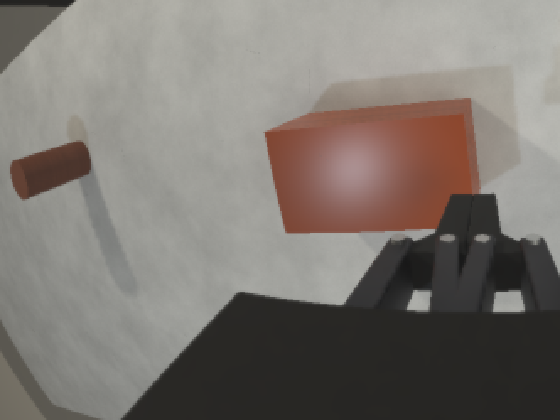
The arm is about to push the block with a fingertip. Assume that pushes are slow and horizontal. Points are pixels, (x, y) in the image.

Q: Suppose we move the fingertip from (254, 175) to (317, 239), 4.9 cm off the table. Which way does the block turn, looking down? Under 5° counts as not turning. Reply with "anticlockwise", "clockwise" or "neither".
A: anticlockwise
